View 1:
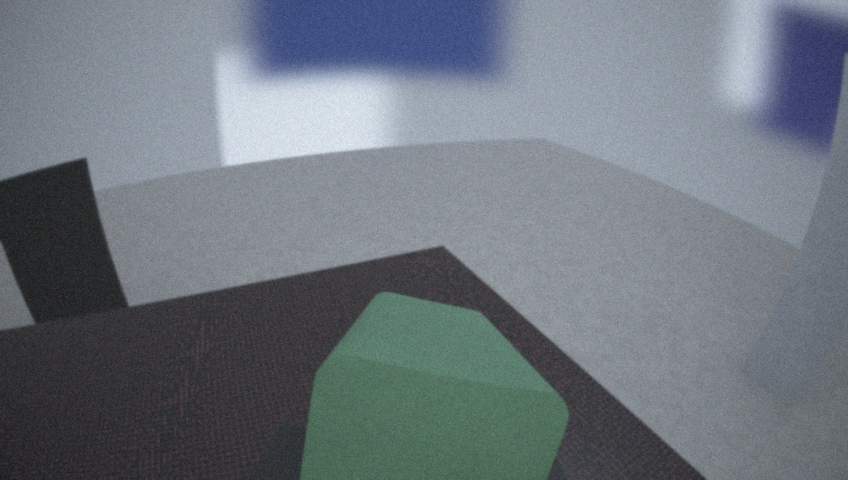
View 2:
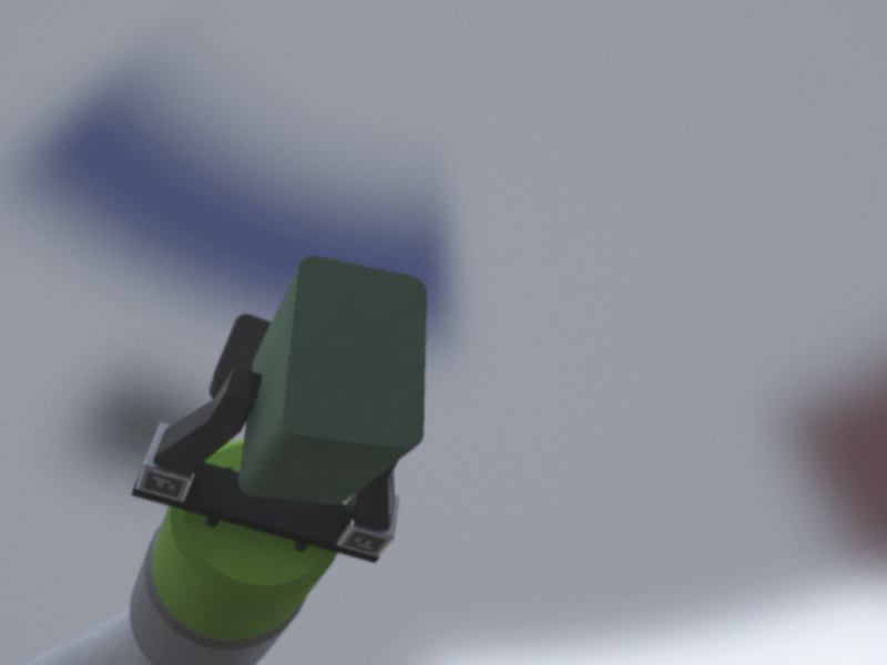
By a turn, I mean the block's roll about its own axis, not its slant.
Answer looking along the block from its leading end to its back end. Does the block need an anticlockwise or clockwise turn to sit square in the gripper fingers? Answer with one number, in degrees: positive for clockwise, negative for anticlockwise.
+11
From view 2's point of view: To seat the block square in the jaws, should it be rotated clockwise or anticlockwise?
clockwise
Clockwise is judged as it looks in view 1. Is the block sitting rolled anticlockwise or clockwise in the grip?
clockwise
